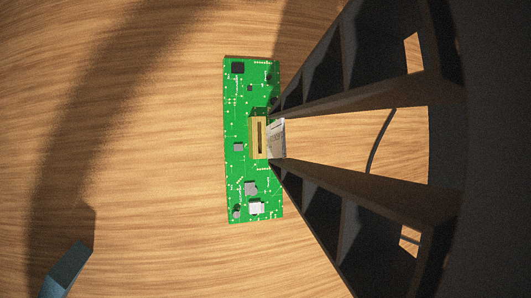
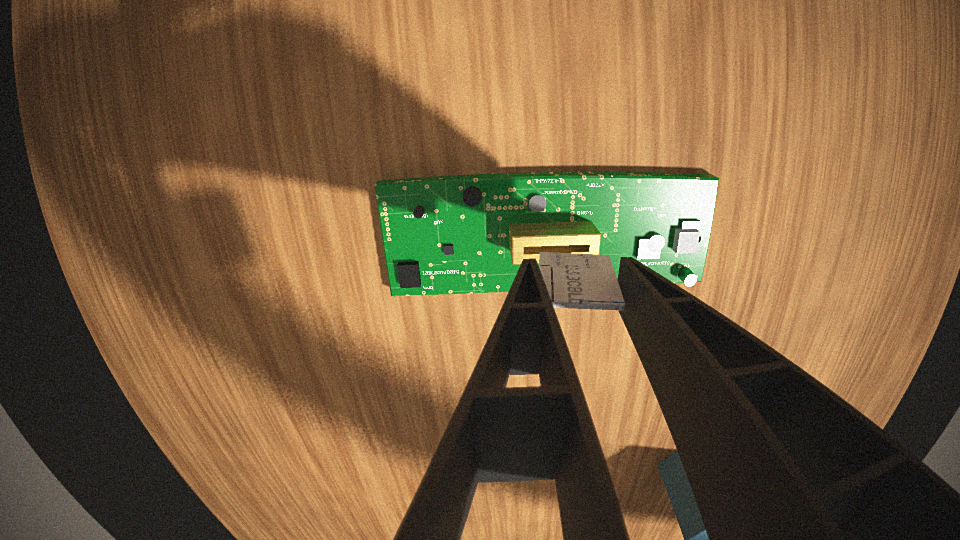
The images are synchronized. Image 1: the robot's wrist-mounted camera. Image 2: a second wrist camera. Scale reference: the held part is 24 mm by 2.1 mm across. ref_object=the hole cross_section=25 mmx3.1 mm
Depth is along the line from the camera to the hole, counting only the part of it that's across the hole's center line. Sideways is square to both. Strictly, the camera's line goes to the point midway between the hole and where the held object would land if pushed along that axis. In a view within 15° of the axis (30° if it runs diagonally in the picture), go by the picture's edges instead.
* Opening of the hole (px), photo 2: [556, 249]

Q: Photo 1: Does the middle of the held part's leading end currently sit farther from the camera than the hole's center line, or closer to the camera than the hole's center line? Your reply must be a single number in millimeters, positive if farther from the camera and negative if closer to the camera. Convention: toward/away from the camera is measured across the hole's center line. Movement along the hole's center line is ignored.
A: 3.1

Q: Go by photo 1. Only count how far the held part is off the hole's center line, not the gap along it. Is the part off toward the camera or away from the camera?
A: away from the camera

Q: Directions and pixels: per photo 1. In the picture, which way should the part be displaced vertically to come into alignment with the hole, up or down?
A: Up
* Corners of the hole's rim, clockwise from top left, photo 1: [257, 121], [261, 121], [262, 153], [258, 153]
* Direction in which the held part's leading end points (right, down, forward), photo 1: [-0.29, 0.08, 0.95]
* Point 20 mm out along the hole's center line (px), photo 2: [567, 274]
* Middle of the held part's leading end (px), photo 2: [574, 255]
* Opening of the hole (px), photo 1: [259, 137]
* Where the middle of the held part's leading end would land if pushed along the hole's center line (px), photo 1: [263, 142]
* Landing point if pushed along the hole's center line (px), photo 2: [567, 242]
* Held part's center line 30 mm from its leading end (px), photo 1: [282, 137]

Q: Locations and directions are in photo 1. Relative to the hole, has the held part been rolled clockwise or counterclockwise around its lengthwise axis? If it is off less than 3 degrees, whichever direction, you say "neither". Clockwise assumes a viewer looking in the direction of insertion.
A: neither

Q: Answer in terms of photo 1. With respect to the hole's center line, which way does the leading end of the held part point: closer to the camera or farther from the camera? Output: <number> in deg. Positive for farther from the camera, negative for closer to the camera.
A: 1.5
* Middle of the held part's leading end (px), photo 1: [267, 143]
